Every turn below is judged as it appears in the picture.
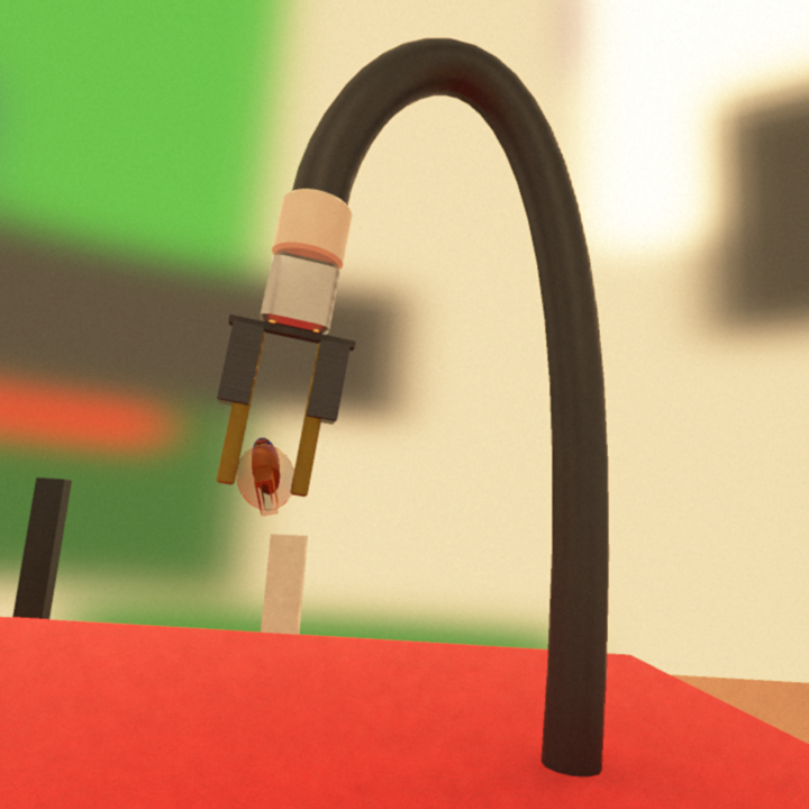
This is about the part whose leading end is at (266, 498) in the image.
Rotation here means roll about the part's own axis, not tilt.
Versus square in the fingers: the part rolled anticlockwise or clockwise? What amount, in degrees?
Anticlockwise, 19.1°
